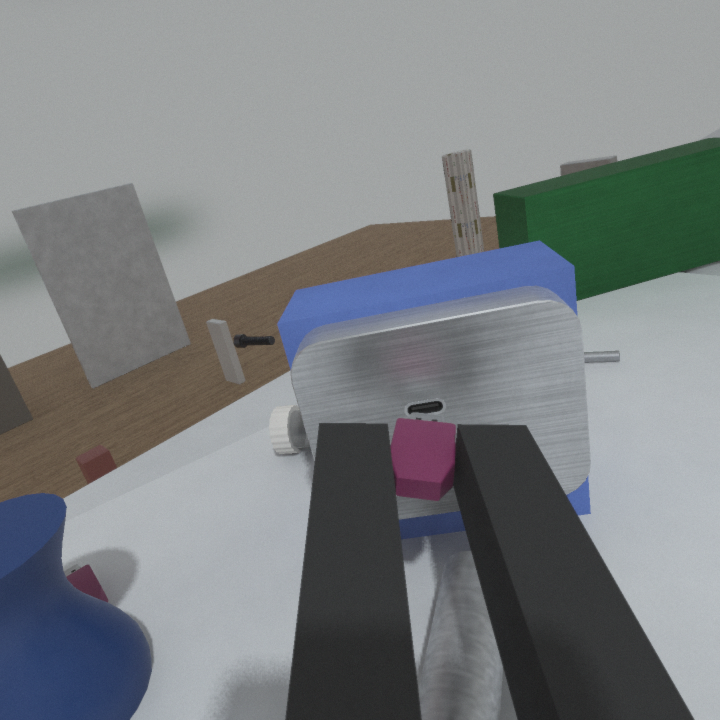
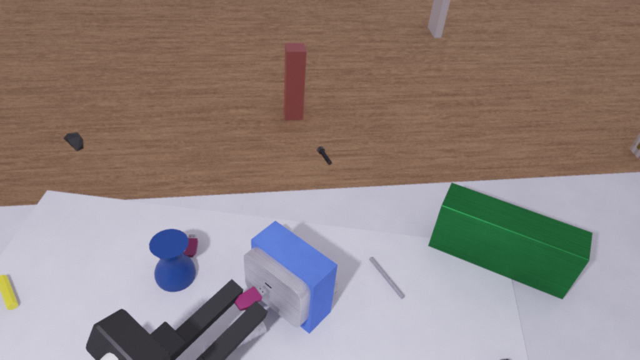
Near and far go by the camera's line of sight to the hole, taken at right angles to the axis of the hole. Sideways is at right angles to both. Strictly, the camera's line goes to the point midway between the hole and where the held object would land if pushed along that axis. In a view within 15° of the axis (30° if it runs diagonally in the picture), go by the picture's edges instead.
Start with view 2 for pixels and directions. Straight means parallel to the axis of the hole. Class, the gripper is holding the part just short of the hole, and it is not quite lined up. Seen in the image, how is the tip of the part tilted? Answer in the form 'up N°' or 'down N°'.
down 7°
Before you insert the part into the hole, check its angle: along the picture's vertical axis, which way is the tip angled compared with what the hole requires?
Down
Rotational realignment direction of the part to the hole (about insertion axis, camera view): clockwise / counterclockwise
counterclockwise
